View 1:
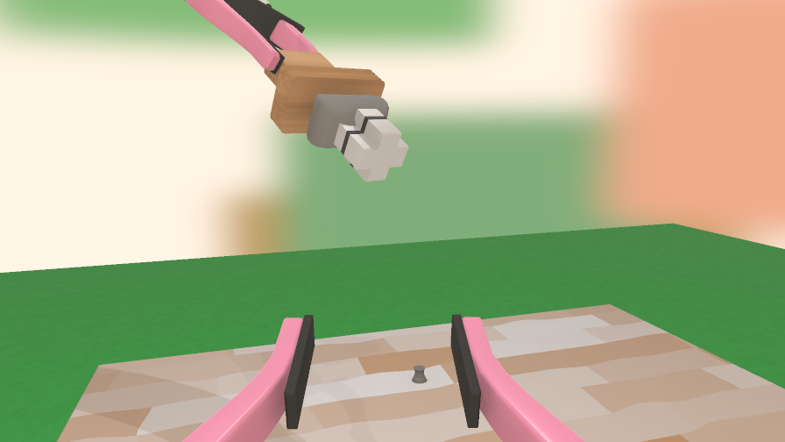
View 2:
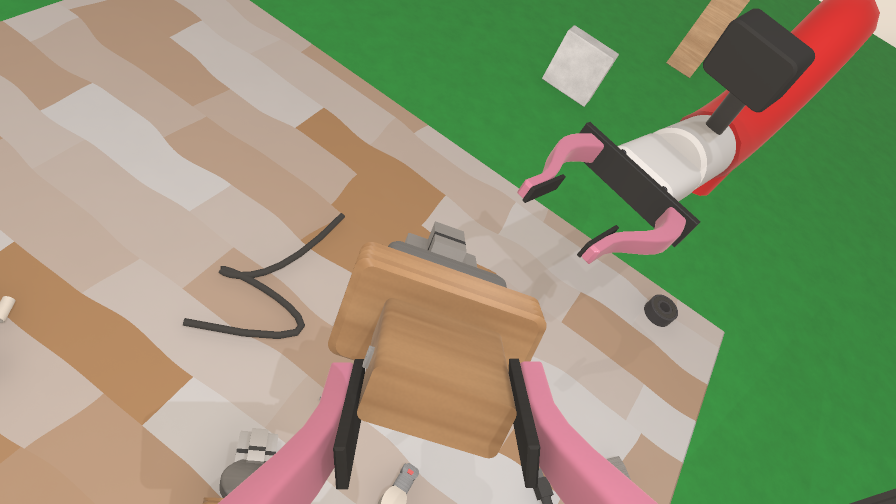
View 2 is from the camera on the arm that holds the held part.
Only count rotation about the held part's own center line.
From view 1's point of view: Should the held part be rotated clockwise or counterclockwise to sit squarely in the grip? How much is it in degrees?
clockwise, 21 deg
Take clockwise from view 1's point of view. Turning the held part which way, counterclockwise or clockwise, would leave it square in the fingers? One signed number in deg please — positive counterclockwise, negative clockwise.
-21
